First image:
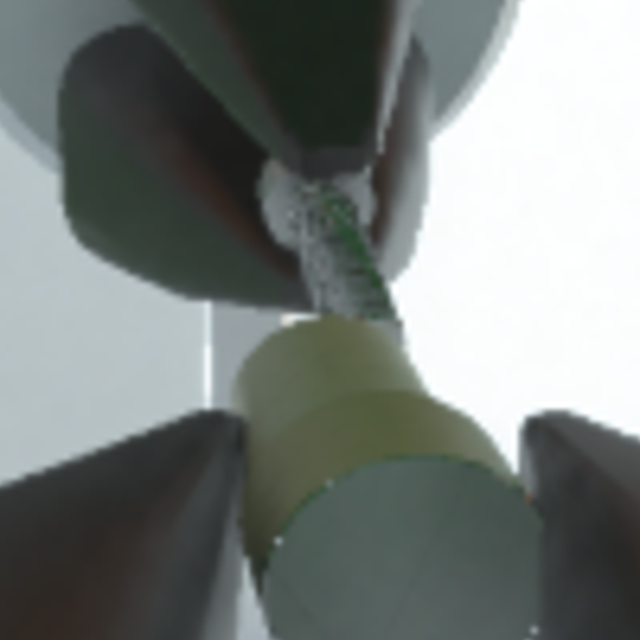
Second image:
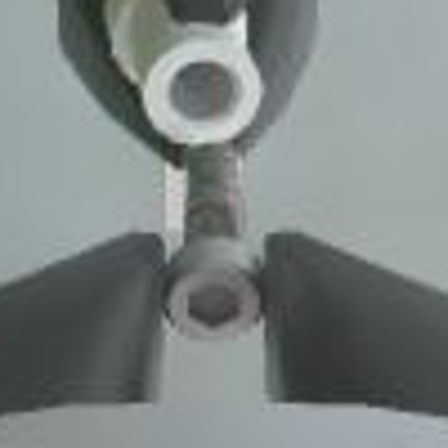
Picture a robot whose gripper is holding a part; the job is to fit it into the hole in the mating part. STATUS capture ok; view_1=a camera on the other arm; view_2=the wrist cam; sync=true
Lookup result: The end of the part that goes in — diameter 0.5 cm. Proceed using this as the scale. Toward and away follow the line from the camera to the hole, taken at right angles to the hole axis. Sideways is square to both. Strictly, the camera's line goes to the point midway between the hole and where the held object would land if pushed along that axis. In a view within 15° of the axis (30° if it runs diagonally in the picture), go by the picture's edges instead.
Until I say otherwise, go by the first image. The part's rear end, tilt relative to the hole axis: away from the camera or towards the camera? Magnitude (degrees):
towards, 8°
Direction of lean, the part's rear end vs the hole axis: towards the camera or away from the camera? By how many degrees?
towards, 8°
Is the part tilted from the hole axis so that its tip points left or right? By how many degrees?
left, 4°
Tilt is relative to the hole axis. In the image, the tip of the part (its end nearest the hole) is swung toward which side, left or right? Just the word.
left
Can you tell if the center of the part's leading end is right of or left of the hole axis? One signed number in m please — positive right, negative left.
0.004
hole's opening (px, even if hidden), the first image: x=325, y=401
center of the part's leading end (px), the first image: x=370, y=349
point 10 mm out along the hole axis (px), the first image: x=299, y=342
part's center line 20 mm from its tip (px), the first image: x=321, y=210
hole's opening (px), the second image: x=203, y=93
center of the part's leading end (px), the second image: x=213, y=163
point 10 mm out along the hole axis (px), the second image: x=220, y=136
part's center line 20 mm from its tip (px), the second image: x=214, y=274
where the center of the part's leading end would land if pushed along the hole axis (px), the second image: x=201, y=131
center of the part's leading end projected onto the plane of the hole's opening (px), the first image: x=394, y=393
